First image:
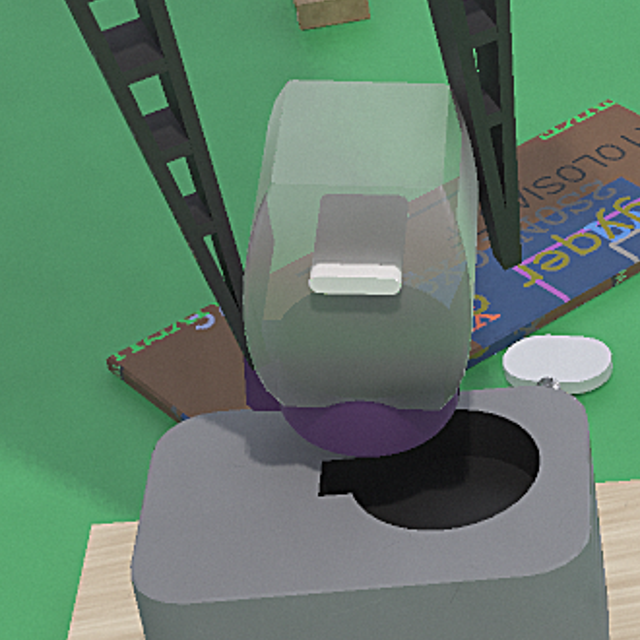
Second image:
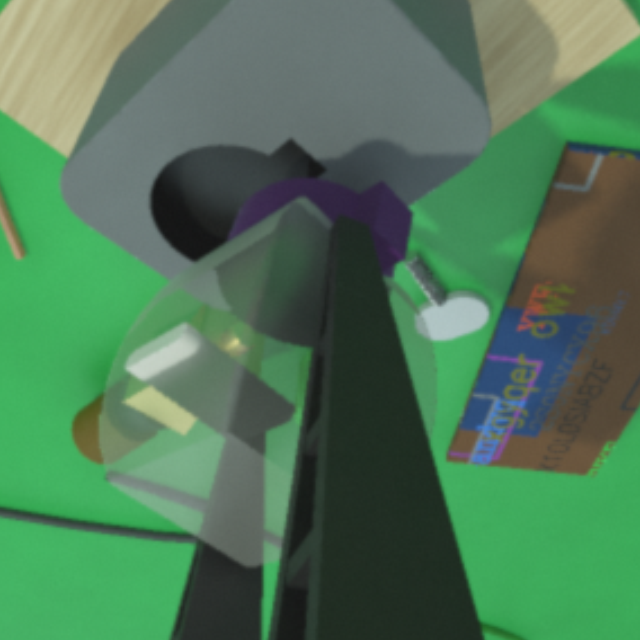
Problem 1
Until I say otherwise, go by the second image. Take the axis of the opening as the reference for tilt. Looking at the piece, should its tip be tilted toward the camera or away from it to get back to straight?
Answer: away
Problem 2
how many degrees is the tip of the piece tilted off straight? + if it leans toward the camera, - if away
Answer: +2.9°
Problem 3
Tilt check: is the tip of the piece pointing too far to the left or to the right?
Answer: right
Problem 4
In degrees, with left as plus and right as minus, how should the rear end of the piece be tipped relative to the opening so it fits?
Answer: -7.6°
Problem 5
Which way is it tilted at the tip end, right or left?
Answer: right
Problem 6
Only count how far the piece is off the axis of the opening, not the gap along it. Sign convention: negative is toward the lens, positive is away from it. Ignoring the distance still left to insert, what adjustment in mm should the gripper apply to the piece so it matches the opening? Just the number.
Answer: 3.0
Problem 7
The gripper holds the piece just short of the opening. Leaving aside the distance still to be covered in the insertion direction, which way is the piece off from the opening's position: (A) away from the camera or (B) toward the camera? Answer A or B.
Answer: B
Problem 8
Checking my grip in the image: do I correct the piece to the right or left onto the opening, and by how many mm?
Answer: Left, 15.4 mm
